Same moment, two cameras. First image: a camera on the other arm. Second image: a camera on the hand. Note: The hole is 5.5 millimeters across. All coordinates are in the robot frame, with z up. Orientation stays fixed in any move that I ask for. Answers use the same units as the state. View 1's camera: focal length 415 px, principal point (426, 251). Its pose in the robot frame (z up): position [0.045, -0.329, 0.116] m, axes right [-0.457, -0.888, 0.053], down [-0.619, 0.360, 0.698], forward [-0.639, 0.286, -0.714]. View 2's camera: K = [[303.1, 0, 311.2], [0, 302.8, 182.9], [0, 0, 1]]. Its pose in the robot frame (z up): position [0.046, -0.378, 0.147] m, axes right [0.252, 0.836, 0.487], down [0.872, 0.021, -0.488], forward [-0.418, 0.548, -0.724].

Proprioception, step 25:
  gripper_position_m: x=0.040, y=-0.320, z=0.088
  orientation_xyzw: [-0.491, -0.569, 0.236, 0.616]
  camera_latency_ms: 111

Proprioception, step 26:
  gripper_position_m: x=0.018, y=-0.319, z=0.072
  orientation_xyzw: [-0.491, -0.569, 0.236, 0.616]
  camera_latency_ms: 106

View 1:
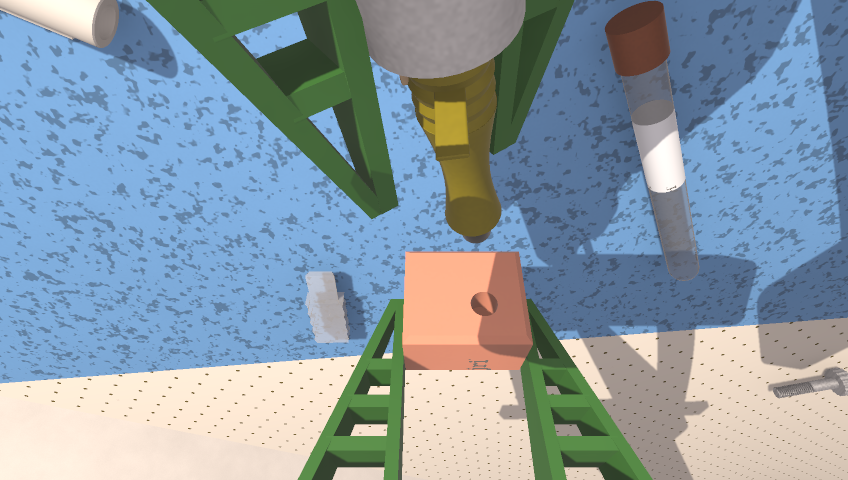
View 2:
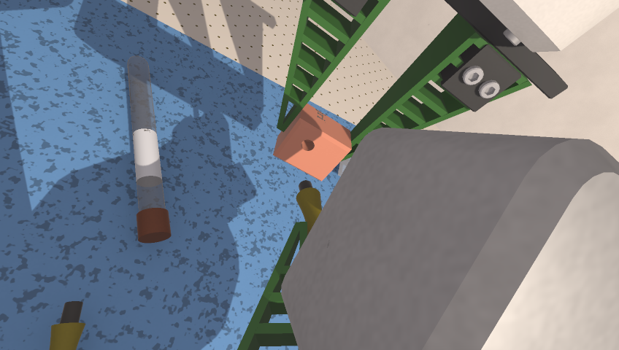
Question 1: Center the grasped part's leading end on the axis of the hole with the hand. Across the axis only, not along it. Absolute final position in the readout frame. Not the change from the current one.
x=0.016, y=-0.321, z=0.077
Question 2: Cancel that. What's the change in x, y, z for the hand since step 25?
x=-0.022, y=0.001, z=-0.016
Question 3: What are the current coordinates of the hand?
x=0.018, y=-0.319, z=0.072
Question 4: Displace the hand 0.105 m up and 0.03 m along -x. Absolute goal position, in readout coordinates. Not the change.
x=-0.012, y=-0.319, z=0.177
